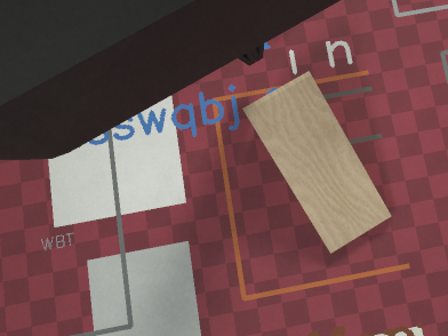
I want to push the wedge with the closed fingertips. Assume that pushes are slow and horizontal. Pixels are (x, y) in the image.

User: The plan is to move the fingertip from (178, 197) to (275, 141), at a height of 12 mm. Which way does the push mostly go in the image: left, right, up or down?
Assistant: right

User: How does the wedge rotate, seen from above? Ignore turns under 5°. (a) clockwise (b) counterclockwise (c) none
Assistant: a
